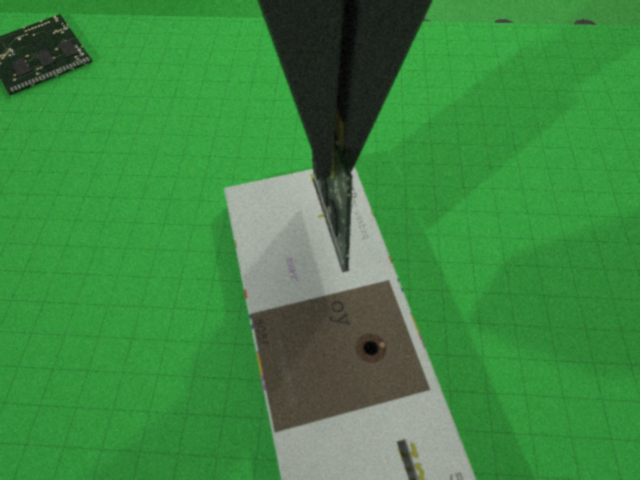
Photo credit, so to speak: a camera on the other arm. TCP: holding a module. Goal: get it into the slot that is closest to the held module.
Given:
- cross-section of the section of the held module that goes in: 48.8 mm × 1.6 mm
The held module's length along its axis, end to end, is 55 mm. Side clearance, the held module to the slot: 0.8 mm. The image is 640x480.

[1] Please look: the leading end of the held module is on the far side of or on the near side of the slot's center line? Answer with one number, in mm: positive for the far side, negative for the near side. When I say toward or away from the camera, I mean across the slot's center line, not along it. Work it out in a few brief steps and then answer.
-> Leading end at [329, 219], slot at [329, 222]
Gap along the axis ≈ 11.8 mm
Pushed straight in, it lands at [329, 235]
Its miss has a component of 13.2 px to the near side
Scale that way ≈ 1.95 px/mm
Offset = 13.2 / 1.95 = 6.8 mm
Final answer: -6.8
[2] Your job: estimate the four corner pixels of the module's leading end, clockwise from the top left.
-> [313, 175], [317, 174], [348, 269], [344, 270]
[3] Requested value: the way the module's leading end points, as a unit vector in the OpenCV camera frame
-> [0.03, 0.53, 0.85]
